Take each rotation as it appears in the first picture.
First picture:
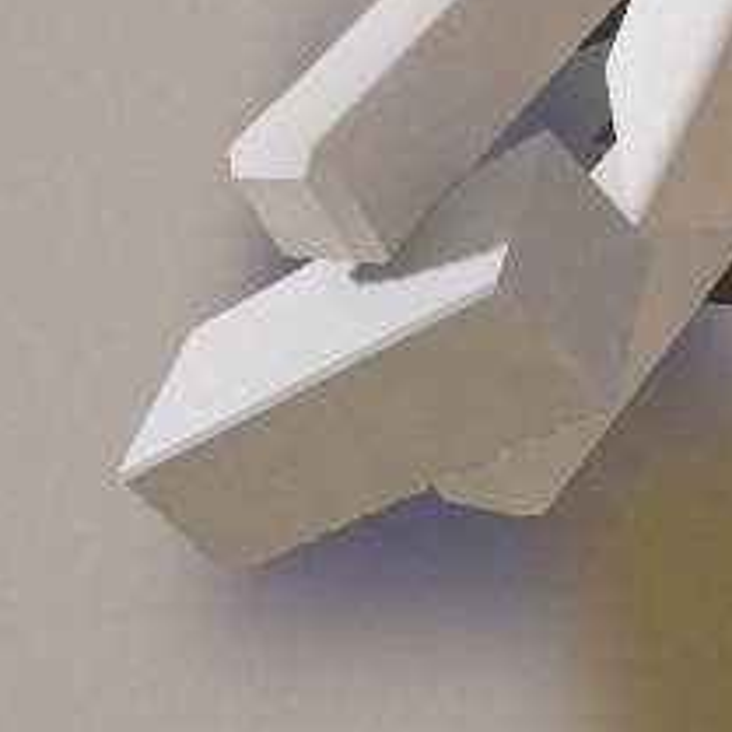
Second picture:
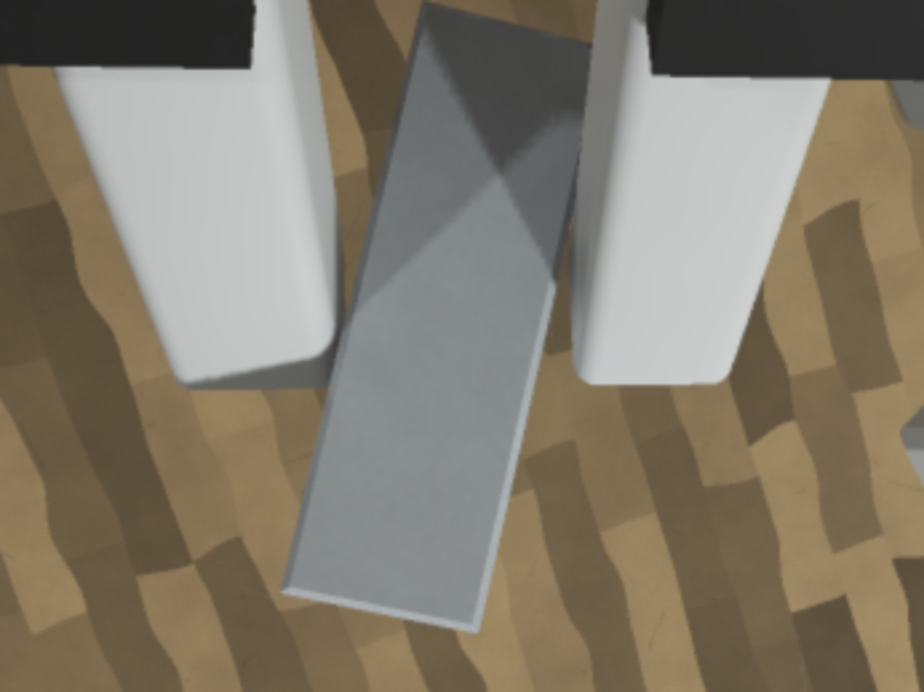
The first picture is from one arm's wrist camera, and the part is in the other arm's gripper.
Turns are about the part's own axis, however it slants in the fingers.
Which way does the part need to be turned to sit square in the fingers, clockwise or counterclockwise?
clockwise
